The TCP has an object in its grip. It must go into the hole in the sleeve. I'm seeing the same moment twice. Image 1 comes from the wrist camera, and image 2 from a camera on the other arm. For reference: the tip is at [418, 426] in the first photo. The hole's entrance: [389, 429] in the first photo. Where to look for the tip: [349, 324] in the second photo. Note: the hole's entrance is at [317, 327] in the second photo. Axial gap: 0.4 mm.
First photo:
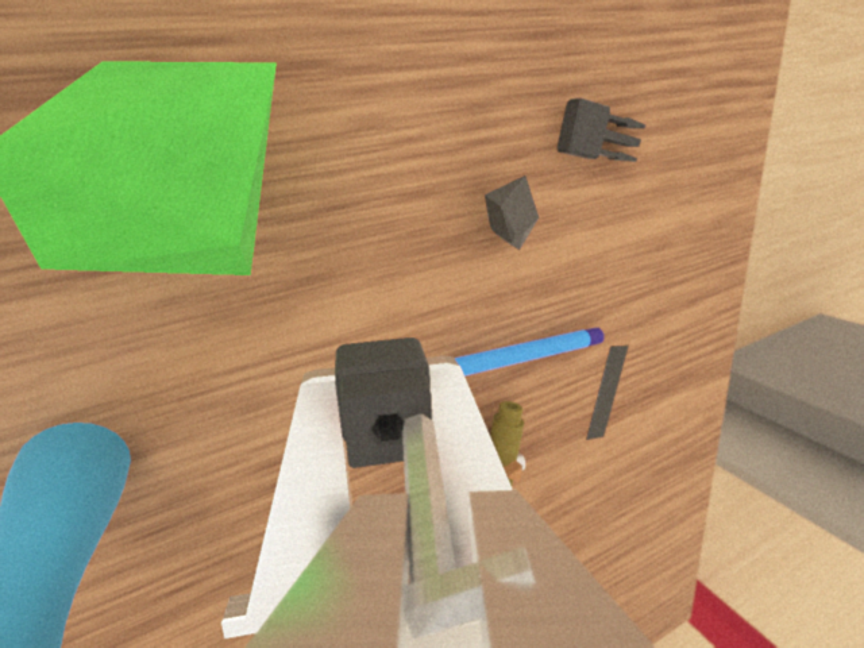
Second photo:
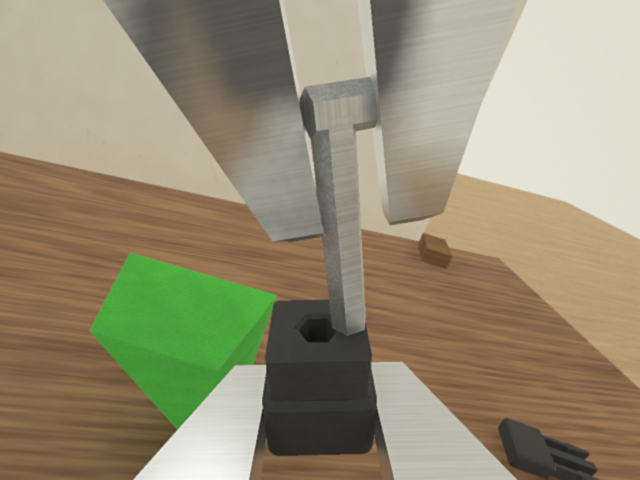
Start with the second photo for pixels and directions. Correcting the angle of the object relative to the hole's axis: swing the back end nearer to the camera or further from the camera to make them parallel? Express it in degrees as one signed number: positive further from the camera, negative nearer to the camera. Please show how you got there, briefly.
Tip at [349, 324]
30 mm back along its center line: [337, 179]
If it were straight, that would be at [353, 176]
The difference has a component of 2.2 px nearer to the camera
At about 1.92 px/mm, that's 2.2 / 1.92 = 1.1 mm
Its back end leans asin(1.1 / 30) = 2° that way, so its tip points further from the camera
So: 2
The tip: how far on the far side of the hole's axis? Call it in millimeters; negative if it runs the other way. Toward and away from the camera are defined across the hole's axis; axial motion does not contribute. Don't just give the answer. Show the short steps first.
The second photo: tip at [349, 324], hole at [317, 327]
The first photo: tip at [418, 426], hole at [389, 429]
Let g be the gap along the axis, d the offset away from the second photo's camera, and s the offset to the right in the second photo
s ≈ 6.2 mm
In the second photo it looks 0.4 mm out along the axis: 0.75 g + 0.66 d - 0.04 s = 0.4
In the first photo it looks 0.4 mm out along the axis: 0.57 g - 0.81 d + 0.1 s = 0.4
Solving: g = 0.4 mm, d = 0.5 mm
So: 0.5
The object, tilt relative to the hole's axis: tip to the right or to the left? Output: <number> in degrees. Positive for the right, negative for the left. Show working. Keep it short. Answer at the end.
Tip at [349, 324]
30 mm back along its center line: [337, 179]
If it were straight, that would be at [353, 176]
The difference has a component of 16.5 px to the left
At about 6.35 px/mm, that's 16.5 / 6.35 = 2.6 mm
Its back end leans asin(2.6 / 30) = 5° that way, so its tip points to the right
So: 5
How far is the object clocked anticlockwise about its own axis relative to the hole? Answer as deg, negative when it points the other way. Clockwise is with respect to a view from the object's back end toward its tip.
18
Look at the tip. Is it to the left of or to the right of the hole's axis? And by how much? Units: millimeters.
right, 6.2 mm
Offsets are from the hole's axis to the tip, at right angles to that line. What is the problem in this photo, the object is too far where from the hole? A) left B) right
B
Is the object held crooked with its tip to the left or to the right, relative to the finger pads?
left
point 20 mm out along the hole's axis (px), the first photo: [399, 495]
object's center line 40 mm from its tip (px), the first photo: [435, 601]
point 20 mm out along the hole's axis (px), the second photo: [315, 236]
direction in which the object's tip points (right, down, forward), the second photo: [0.11, 0.87, 0.47]
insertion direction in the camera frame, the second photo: [0.02, 0.89, 0.45]
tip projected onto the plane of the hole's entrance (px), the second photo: [349, 325]
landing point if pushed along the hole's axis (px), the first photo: [417, 425]
